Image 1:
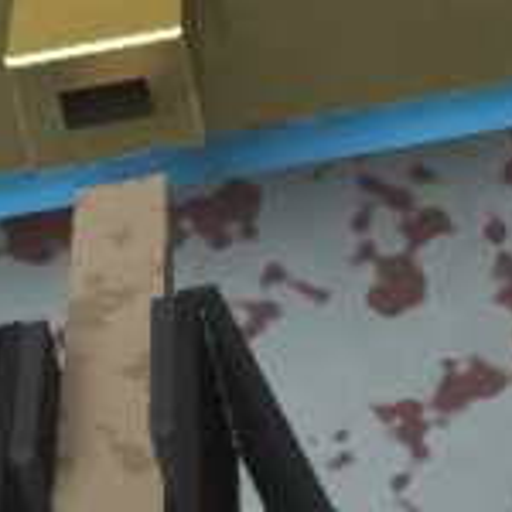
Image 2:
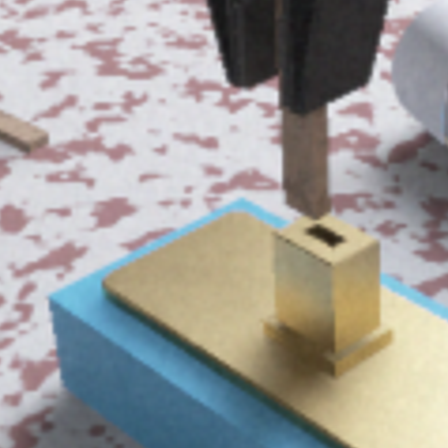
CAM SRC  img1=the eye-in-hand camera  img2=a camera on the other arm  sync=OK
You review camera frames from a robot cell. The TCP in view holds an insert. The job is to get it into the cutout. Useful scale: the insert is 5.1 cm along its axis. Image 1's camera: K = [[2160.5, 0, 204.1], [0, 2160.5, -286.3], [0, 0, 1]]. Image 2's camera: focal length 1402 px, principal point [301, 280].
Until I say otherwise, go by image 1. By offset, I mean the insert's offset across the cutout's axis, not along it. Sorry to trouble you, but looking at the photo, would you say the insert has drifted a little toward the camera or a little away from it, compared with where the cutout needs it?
away
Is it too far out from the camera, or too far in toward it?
Too far out from the camera, 5 mm.
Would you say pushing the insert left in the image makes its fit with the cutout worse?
No
